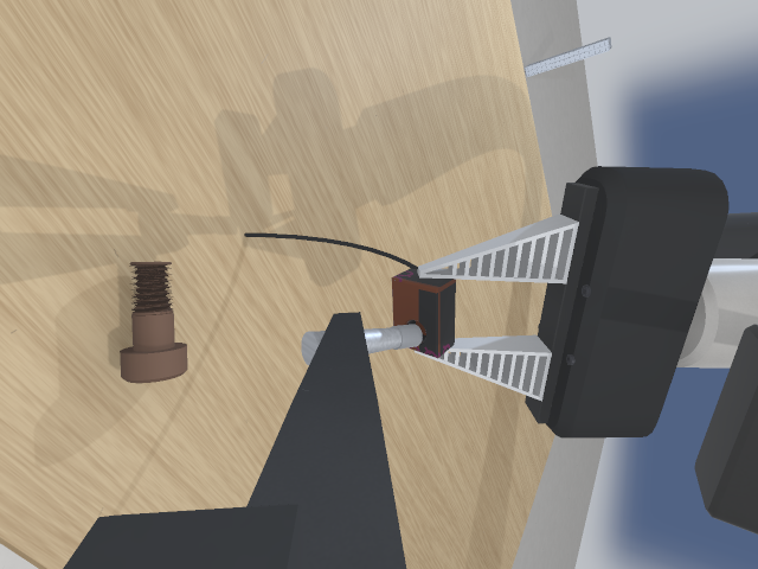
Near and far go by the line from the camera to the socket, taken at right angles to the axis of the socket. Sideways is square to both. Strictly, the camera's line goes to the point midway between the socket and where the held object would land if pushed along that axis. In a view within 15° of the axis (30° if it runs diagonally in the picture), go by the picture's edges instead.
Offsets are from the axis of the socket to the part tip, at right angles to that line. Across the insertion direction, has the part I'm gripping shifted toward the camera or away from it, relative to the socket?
It has shifted toward the camera.
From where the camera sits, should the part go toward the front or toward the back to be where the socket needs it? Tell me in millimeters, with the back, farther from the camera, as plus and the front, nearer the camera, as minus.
+1.1 mm
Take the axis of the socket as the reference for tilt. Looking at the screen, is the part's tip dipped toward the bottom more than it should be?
Yes
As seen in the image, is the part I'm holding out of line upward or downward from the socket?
downward
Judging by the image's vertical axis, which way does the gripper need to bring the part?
Up
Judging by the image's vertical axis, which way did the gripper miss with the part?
Down
